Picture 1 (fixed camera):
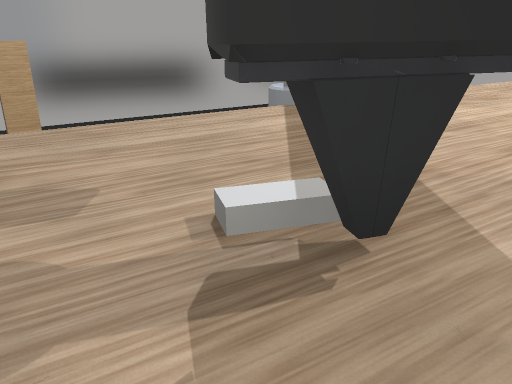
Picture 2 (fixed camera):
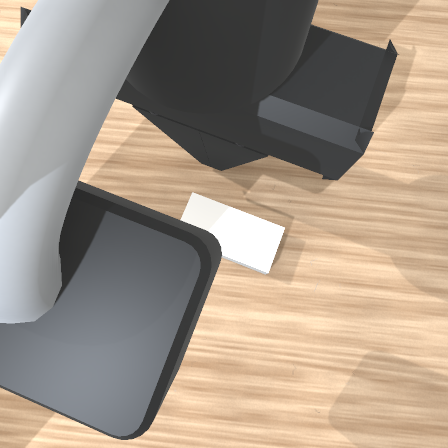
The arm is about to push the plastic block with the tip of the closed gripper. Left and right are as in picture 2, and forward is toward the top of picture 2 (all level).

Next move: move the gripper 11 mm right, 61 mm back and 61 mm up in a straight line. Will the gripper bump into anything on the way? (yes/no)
no
